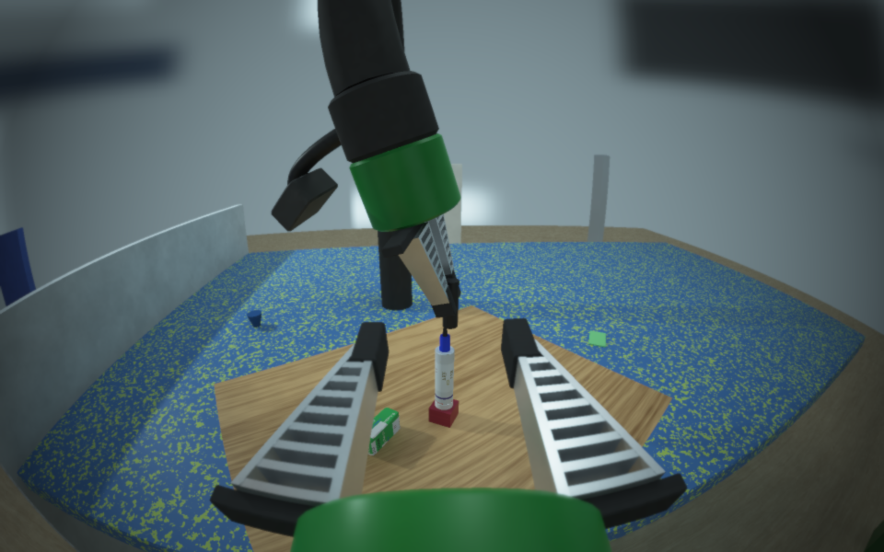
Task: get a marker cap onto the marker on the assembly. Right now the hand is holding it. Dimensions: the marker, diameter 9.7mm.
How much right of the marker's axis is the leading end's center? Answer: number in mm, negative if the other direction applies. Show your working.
Leading end at (450, 325), marker at (445, 325)
Gap along the axis ≈ 0.3 mm
Pushed straight on, it lands at (450, 326)
Its miss has a component of 4.9 px right
Scale that way ≈ 1.18 px/mm
Offset = 4.9 / 1.18 = 4.2 mm
Answer: +4.2

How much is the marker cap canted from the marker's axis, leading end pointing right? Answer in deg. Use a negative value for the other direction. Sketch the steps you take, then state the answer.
Leading end at (450, 325)
30 mm back along its center line: (451, 292)
If it were straight, that would be at (450, 293)
The difference has a component of 0.3 px right
At about 1.23 px/mm, that's 0.3 / 1.23 = 0.2 mm
Its top leans asin(0.2 / 30) = 0° that way
Answer: 0

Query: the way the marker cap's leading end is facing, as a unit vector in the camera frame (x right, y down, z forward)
[-0.02, 0.95, 0.30]

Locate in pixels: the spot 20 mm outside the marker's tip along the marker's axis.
(445, 304)

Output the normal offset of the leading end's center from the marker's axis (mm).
4.2
